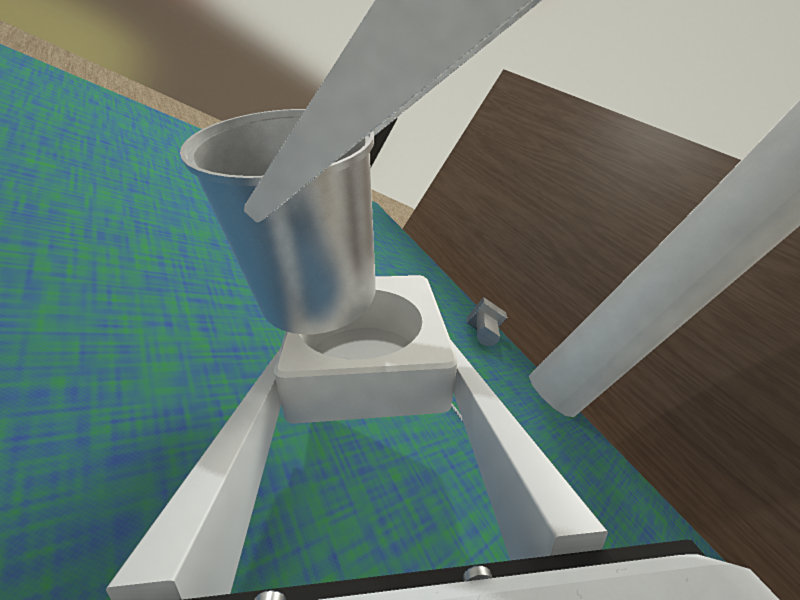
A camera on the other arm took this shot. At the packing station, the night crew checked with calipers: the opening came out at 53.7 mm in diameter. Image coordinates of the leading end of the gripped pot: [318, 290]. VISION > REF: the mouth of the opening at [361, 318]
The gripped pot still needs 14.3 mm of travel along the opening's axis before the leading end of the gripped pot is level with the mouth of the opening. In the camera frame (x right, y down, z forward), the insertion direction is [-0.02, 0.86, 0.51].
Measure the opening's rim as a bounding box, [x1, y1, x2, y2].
[297, 289, 422, 359]

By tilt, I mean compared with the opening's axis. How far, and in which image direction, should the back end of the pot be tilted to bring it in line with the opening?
4° to the right

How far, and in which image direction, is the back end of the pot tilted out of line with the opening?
4° to the left

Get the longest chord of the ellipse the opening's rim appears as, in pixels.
125

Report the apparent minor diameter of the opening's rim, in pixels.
70

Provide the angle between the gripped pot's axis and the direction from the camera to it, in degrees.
49

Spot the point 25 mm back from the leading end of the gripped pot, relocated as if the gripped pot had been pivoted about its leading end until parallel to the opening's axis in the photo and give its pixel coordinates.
[311, 232]

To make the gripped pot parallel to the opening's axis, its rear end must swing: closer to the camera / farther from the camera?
farther

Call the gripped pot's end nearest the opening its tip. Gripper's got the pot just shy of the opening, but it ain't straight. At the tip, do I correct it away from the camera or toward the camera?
Toward

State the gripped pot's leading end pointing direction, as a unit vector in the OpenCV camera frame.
[0.01, 0.71, 0.70]

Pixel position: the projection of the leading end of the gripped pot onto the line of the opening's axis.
[359, 290]

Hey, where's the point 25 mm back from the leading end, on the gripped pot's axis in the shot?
[306, 239]
